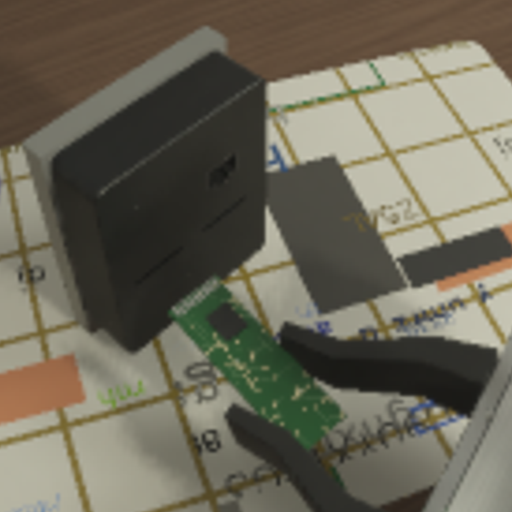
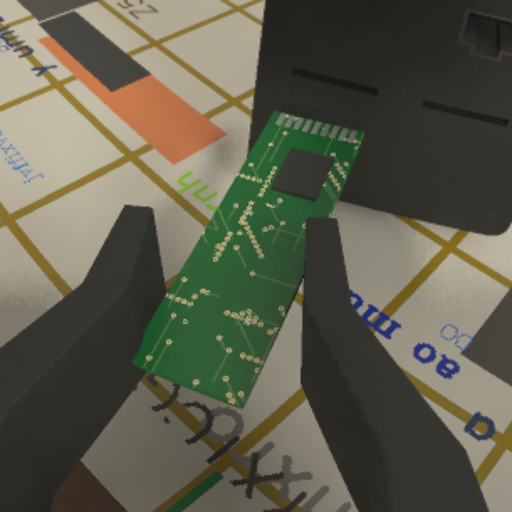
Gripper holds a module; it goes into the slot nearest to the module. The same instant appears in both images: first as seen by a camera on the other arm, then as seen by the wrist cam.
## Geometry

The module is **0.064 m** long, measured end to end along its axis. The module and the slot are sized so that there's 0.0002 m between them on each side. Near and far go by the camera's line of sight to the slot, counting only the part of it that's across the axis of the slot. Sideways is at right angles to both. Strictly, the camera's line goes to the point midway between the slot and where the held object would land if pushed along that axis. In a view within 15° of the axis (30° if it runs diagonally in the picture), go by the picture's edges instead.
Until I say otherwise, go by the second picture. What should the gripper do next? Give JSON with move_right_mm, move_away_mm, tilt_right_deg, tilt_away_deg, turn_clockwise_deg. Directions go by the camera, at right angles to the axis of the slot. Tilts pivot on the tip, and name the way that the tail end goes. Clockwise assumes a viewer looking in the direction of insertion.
{"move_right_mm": 0.0, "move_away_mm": 0.0, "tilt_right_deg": 4, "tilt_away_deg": -8, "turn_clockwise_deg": 7}
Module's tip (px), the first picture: x=191, y=293
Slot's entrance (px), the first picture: x=158, y=266
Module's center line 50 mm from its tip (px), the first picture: x=293, y=405
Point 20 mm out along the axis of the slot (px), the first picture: x=199, y=300
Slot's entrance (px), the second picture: x=335, y=81
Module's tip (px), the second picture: x=319, y=123
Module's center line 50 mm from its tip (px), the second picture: x=218, y=319
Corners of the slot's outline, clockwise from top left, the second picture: x=293, y=67, x=379, y=88, x=377, y=96, x=291, y=74
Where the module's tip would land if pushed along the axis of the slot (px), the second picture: x=334, y=81
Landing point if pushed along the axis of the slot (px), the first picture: x=158, y=266
